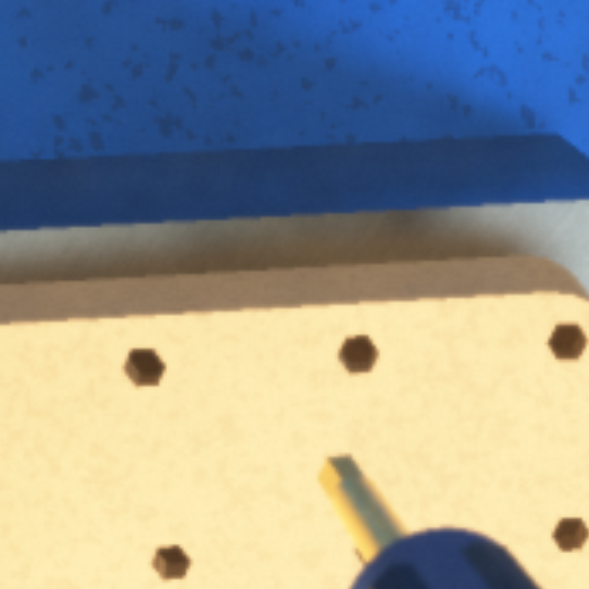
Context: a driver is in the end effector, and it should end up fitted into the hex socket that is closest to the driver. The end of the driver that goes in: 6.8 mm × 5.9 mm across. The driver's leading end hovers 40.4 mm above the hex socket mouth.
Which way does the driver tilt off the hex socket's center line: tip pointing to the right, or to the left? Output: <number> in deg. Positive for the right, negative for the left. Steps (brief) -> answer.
Tip at (339, 474)
30 mm back along its center line: (391, 552)
If it were straight, that would be at (343, 546)
The difference has a component of 48.3 px to the right
At about 7.92 px/mm, that's 48.3 / 7.92 = 6.1 mm
Its back end leans asin(6.1 / 30) = 12° that way, so its tip points to the left
Answer: -12
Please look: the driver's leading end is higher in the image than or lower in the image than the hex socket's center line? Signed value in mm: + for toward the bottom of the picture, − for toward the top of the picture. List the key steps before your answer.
Tip at (339, 474), hex socket at (358, 354)
Gap along the axis ≈ 40.4 mm
Pushed straight in, it lands at (336, 400)
Its miss has a component of 45.6 px toward the bottom of the picture
Scale that way ≈ 5.98 px/mm
Offset = 45.6 / 5.98 = 7.6 mm
Answer: 7.6
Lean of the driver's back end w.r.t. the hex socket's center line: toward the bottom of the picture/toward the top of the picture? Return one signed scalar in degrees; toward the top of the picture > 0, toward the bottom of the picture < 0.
-2
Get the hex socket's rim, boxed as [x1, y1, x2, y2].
[337, 335, 378, 373]
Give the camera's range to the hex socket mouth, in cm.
26.3 cm
